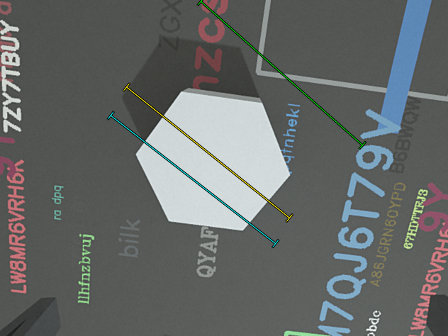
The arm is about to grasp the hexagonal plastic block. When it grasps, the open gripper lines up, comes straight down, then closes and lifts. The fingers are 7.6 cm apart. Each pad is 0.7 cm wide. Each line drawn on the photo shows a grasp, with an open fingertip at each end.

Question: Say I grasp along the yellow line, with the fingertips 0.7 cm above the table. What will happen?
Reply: It's held firmly, and lifts cleanly.
